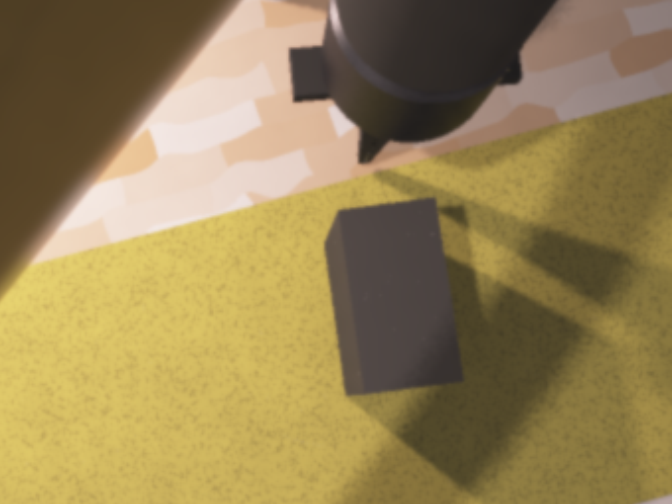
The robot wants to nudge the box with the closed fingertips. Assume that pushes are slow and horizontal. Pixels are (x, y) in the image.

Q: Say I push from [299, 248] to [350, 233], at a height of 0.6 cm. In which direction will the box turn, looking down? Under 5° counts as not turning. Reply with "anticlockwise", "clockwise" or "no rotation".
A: clockwise
